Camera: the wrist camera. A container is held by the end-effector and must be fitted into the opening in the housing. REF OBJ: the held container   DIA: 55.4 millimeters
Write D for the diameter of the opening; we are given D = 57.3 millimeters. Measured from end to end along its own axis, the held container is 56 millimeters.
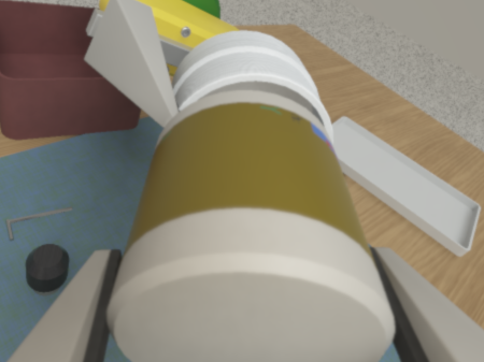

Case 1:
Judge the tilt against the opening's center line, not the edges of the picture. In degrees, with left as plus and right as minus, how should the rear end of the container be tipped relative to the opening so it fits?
-5°

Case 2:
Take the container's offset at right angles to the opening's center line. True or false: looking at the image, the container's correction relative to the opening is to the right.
True

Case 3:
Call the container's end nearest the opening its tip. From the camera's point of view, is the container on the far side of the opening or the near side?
The near side

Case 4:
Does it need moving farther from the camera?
Yes.

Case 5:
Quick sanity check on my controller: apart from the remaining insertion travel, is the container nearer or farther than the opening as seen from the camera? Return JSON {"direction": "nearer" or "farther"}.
{"direction": "nearer"}

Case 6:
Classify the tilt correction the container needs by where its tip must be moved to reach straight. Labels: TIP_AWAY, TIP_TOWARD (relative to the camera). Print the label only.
TIP_AWAY

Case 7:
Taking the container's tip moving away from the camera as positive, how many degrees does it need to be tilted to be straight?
3°
